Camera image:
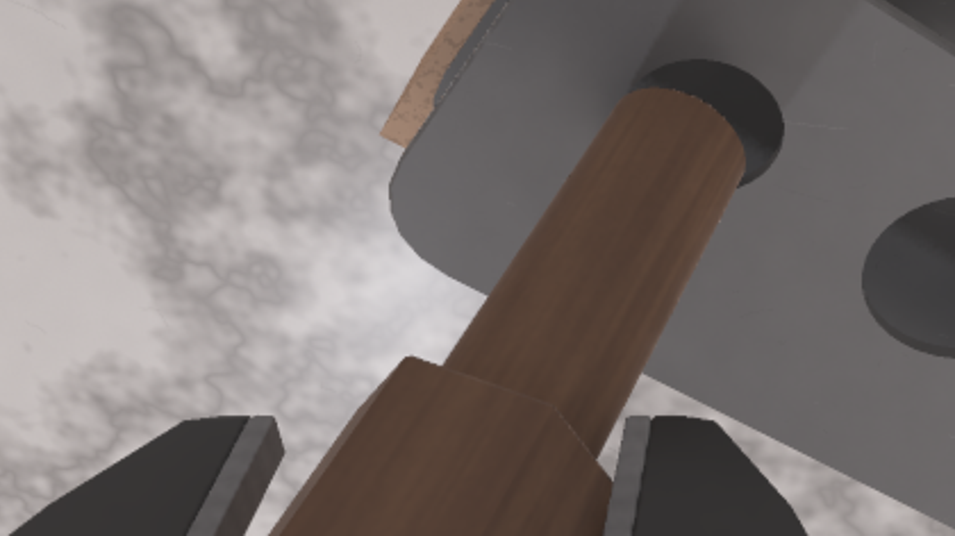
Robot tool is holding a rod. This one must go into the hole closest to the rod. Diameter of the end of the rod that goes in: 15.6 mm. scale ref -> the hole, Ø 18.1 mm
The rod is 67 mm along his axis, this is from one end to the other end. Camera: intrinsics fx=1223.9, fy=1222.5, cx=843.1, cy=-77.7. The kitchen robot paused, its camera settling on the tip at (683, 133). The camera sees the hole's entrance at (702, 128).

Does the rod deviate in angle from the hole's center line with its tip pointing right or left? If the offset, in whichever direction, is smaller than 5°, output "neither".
Right
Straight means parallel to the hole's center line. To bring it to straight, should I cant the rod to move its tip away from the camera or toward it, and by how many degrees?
Tip away from the camera, 12°
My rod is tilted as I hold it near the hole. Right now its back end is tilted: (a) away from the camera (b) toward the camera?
a
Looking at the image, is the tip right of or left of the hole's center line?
Left
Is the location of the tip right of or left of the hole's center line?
Left
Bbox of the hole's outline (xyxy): [620, 59, 784, 193]
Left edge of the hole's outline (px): (620, 114)
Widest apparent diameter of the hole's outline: 164 px
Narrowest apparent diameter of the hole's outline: 132 px
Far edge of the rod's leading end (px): (680, 170)
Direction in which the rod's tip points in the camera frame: [0.30, -0.55, 0.78]
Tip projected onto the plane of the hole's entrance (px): (686, 121)
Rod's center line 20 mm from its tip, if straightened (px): (658, 262)
